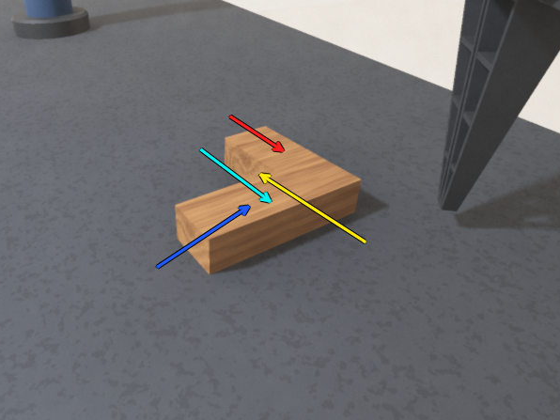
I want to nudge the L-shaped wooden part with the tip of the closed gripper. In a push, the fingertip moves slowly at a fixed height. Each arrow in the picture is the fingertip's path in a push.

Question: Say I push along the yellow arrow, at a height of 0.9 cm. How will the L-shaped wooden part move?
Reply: It slides, and turns counterclockwise by about 40° (seen from above).
